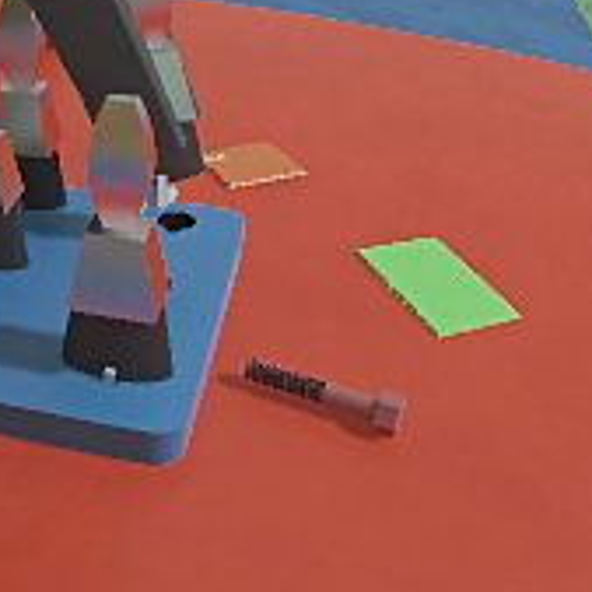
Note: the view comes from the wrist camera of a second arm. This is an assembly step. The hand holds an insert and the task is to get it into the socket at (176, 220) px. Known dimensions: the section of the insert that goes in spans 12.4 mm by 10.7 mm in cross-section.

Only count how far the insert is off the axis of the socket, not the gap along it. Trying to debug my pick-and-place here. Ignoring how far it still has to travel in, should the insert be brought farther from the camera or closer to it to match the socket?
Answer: Farther
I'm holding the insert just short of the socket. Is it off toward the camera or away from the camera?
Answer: It's off toward the camera.
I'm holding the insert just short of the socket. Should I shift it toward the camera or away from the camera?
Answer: I should shift it away from the camera.
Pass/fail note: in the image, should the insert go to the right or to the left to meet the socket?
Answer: To the right
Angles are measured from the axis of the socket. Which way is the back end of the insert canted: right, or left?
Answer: It's canted left.
